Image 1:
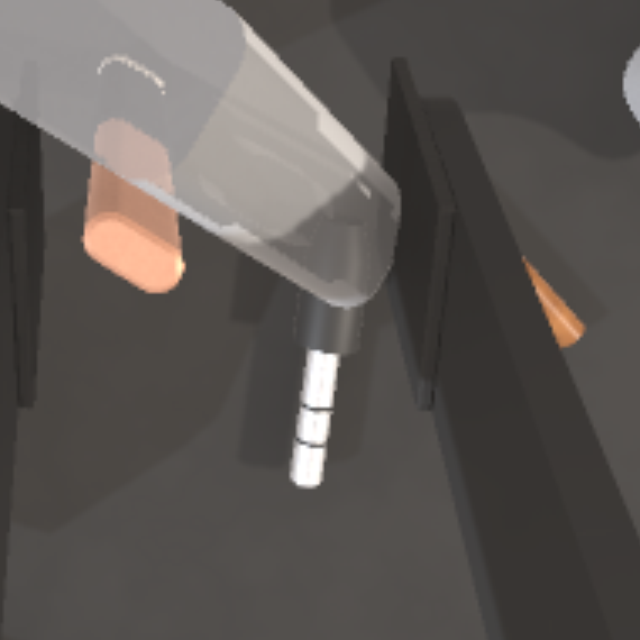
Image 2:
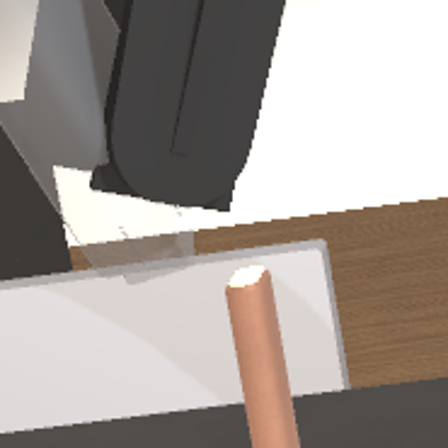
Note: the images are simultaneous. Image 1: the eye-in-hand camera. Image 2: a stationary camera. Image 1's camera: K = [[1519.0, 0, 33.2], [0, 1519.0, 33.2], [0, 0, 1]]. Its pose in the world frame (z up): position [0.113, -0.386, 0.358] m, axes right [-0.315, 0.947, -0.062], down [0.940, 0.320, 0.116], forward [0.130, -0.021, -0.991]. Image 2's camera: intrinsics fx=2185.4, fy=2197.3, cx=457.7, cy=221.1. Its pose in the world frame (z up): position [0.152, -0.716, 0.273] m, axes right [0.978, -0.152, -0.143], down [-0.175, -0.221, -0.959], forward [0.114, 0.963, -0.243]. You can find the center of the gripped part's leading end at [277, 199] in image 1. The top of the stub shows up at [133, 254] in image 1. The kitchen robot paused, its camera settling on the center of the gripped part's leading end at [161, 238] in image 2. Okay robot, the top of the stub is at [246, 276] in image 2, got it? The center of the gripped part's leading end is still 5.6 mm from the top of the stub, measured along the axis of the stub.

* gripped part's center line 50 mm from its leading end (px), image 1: [117, 78]
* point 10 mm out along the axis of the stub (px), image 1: [133, 277]
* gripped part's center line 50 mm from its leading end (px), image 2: [28, 19]
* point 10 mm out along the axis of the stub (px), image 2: [236, 216]
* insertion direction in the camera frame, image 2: [0.14, 0.96, 0.24]
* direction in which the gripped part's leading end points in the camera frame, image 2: [0.31, 0.66, 0.68]
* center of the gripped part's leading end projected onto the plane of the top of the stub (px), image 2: [167, 271]
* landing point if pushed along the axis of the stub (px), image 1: [272, 189]
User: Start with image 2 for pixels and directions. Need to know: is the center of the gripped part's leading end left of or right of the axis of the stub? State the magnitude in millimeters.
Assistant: left, 12.6 mm
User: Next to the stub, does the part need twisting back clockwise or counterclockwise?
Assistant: clockwise
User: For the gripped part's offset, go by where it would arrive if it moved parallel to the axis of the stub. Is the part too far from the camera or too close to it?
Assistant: Too far from the camera, by 12.7 mm.
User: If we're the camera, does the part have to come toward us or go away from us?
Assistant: toward us
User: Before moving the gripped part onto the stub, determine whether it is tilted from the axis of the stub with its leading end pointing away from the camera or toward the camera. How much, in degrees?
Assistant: away, 28.6°
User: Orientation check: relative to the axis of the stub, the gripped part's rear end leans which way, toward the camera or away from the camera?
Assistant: toward
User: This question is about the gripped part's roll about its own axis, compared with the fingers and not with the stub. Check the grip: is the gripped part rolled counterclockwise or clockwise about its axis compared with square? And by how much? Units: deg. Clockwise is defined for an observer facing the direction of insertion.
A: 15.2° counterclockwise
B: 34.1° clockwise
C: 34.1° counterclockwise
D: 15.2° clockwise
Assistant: B
